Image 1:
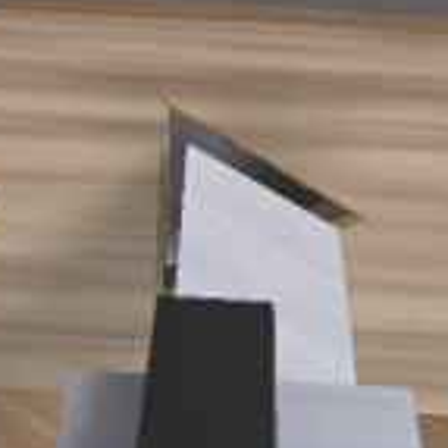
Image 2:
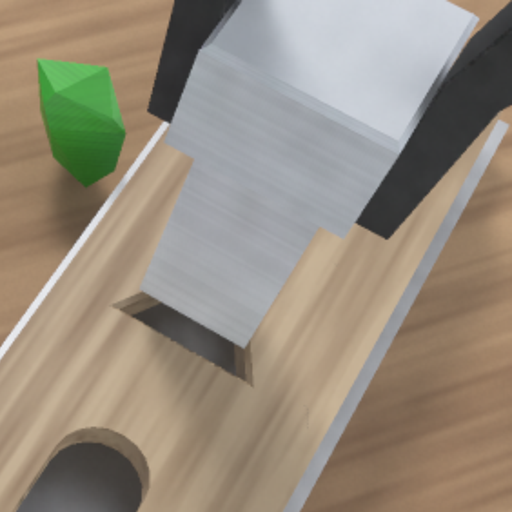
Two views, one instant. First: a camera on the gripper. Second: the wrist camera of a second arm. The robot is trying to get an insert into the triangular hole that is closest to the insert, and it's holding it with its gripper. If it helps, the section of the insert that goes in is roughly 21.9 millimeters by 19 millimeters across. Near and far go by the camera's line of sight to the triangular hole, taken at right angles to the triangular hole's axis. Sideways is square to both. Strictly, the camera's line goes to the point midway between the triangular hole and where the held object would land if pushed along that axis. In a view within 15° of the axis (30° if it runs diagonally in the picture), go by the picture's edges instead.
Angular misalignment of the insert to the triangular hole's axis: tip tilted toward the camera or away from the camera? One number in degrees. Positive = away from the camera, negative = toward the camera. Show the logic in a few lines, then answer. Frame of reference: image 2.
Tip at (205, 296)
50 mm back along its center line: (300, 113)
If it were straight, that would be at (299, 115)
The difference has a component of 2.3 px away from the camera
At about 5.08 px/mm, that's 2.3 / 5.08 = 0.5 mm
Its rear end leans asin(0.5 / 50) = 1° that way, so its tip points toward the camera
Answer: -1

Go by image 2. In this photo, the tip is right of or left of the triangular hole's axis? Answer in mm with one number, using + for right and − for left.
-0.8
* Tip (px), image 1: (235, 221)
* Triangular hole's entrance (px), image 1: (227, 210)
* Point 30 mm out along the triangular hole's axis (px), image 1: (221, 365)
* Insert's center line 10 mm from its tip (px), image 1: (235, 269)
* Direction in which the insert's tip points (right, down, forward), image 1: [0.03, -0.41, 0.91]
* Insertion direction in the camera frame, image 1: [0.04, -0.41, 0.91]
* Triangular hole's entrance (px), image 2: (202, 312)
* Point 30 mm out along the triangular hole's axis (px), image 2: (251, 217)
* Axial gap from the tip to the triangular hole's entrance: 3.8 mm
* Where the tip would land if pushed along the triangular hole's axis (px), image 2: (200, 306)
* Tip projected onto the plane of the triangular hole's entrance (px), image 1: (236, 205)

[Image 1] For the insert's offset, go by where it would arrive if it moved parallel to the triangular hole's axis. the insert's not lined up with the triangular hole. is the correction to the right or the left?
to the left
